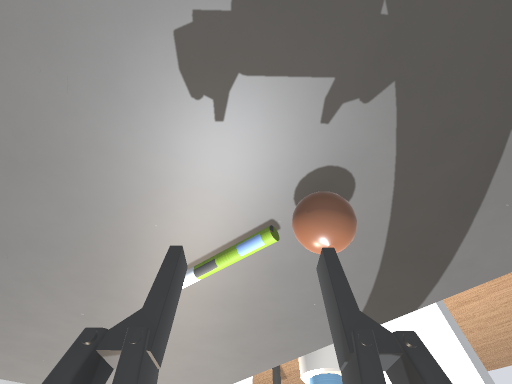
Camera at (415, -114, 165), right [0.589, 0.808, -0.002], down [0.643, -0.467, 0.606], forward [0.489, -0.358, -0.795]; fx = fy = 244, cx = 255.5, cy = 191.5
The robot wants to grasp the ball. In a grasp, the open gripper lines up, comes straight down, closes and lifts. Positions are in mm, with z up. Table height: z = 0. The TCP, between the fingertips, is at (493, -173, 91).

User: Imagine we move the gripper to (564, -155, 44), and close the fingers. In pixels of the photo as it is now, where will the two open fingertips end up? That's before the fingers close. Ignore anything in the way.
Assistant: (286, 245) and (372, 246)

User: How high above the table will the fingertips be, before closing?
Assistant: 44 mm

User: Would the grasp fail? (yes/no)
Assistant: yes
